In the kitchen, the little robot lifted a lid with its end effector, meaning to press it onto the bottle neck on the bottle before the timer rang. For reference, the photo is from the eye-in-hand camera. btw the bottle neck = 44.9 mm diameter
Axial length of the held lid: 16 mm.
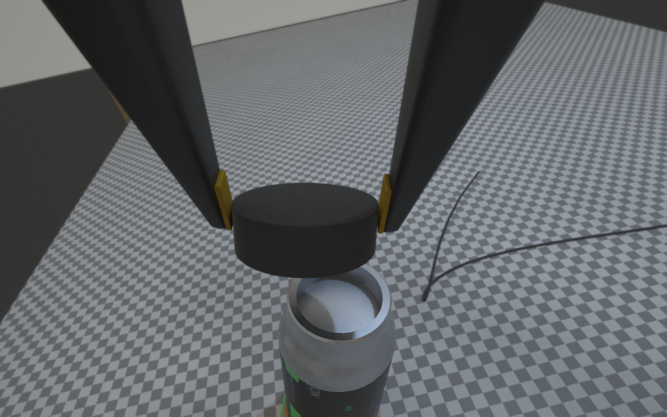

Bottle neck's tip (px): (339, 294)
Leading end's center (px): (306, 244)
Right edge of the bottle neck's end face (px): (389, 294)
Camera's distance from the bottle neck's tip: 16.1 cm
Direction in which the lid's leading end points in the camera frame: [-0.03, 0.95, 0.31]
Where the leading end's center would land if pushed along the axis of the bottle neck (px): (307, 302)
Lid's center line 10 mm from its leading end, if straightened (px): (305, 223)
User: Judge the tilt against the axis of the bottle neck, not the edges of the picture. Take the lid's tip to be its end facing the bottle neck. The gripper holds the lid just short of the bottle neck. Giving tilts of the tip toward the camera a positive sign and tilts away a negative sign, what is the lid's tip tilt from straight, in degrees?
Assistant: +22°
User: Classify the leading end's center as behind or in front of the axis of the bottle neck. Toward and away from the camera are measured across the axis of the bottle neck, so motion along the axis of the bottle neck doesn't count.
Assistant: In front
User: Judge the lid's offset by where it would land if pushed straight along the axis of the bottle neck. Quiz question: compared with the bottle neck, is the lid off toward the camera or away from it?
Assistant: Toward it
